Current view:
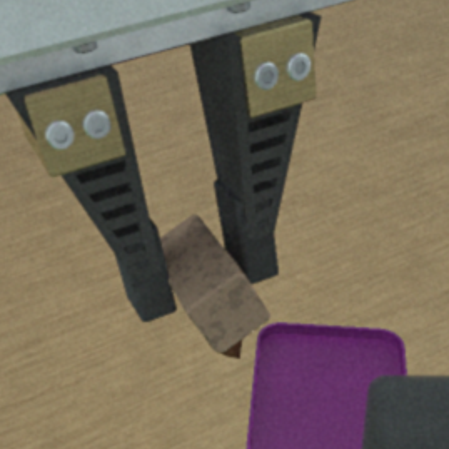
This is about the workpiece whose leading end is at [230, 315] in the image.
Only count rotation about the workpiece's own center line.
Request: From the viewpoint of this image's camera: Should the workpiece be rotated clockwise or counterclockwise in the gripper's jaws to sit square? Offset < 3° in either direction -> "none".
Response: Clockwise
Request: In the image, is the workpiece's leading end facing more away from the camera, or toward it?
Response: Toward
